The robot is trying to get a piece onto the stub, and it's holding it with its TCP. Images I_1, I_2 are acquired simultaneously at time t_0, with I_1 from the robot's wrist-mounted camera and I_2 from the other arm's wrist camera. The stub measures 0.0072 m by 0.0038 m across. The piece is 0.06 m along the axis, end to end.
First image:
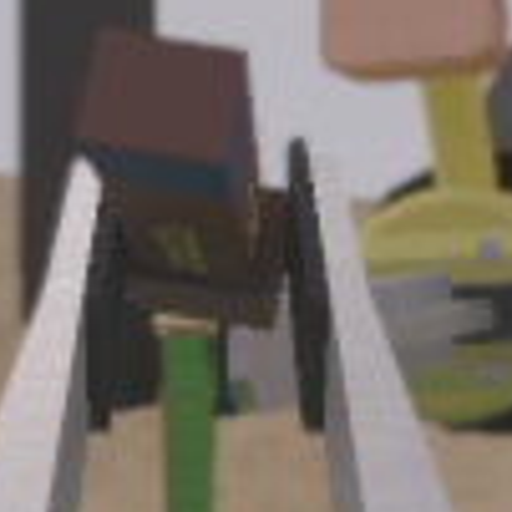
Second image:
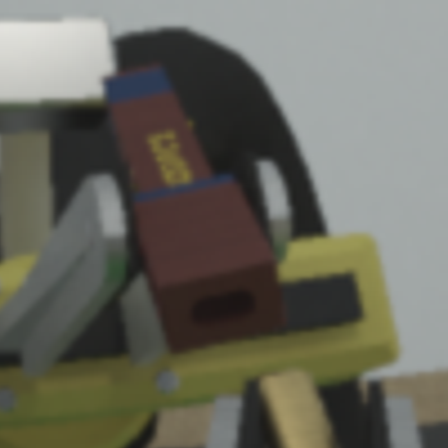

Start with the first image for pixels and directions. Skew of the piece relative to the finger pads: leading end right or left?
Right
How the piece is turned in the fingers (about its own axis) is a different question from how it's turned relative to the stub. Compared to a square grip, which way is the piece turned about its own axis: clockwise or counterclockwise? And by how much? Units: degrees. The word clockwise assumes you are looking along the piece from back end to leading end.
Clockwise, 10.5°
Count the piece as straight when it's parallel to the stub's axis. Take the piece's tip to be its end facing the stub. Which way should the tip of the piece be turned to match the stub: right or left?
Left
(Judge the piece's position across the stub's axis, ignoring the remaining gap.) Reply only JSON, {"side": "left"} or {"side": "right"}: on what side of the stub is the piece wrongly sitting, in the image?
{"side": "right"}
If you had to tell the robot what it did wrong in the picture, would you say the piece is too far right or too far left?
I'd say it's too far right.
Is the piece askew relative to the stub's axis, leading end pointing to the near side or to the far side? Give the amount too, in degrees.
Far side, 21.8°
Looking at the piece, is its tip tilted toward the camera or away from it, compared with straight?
away
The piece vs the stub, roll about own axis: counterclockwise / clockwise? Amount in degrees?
Clockwise, 11.3°
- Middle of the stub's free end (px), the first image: [186, 319]
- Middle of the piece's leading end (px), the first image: [216, 274]
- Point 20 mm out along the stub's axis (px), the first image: [184, 218]
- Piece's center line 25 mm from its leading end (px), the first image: [199, 220]
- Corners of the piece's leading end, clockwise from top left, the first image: [160, 217], [291, 237], [274, 332], [140, 310]
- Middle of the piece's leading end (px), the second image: [223, 308]
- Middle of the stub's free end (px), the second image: [276, 376]
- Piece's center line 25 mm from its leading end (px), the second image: [178, 202]
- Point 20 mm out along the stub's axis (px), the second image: [228, 235]
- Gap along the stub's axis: 10.0 mm
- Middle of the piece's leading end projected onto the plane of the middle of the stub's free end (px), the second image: [247, 382]
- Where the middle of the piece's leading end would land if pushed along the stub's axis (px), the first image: [215, 322]
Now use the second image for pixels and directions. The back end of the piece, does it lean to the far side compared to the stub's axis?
Yes
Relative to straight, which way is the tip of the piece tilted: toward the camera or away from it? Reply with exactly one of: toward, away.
toward
